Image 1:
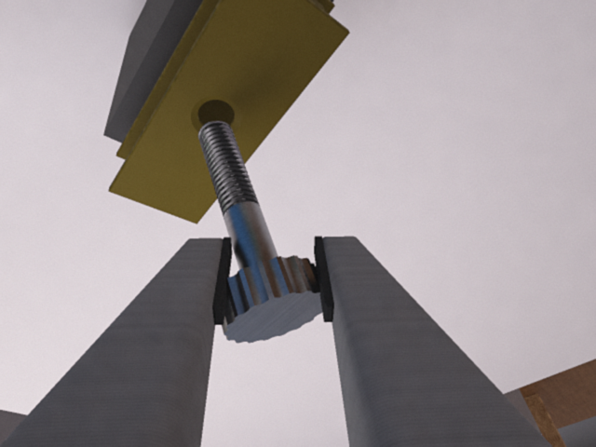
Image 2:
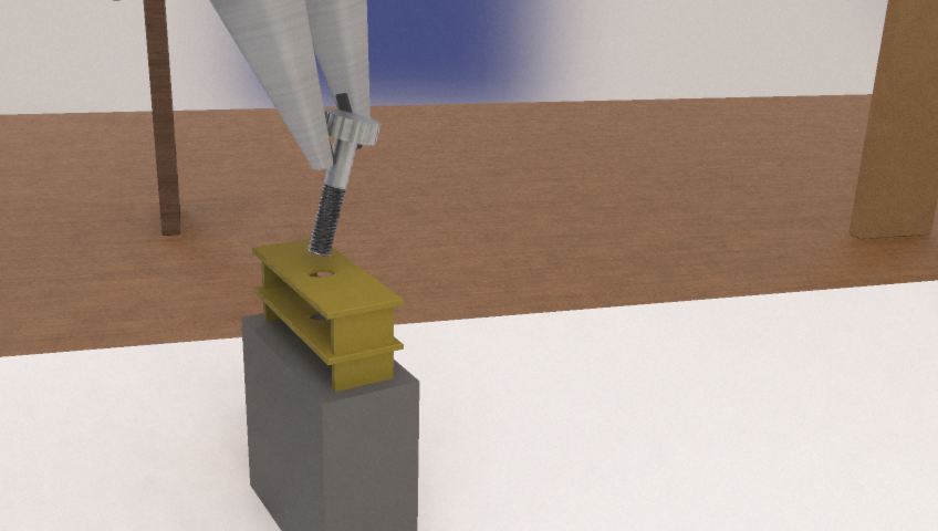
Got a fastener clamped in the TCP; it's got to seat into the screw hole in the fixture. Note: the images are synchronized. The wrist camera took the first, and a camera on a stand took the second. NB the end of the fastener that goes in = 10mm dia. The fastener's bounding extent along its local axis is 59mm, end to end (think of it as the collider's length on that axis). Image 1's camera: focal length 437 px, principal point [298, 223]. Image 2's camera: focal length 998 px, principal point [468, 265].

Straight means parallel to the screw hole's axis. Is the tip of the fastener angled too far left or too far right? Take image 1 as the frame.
Too far left

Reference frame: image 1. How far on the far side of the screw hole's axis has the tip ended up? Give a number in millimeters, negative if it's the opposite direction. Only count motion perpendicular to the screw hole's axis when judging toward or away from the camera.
-0.6

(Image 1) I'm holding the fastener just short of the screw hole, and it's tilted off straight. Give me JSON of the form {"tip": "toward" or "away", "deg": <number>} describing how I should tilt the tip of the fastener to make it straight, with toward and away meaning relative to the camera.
{"tip": "away", "deg": 9.5}

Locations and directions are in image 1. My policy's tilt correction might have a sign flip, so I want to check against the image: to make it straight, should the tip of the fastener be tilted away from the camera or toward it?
The tip should be tilted away from the camera.

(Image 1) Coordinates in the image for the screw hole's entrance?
[216, 118]

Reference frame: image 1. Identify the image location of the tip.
[215, 132]

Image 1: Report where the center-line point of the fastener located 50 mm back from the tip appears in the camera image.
[266, 284]

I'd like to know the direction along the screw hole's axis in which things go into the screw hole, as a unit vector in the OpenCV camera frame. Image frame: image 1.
[-0.15, -0.72, 0.68]

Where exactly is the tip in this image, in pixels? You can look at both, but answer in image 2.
[318, 252]

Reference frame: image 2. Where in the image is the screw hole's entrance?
[321, 271]

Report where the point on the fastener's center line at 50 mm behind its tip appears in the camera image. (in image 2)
[347, 137]

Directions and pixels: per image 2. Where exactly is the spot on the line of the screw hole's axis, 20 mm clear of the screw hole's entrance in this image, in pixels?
[320, 226]

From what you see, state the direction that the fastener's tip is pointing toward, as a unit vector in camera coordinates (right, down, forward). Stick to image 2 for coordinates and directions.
[-0.27, 0.94, 0.23]

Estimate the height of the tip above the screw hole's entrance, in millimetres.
8.4 mm

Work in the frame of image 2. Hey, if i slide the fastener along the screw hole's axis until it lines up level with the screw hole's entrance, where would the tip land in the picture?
[319, 271]

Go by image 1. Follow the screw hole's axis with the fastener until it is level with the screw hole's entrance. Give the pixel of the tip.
[214, 116]
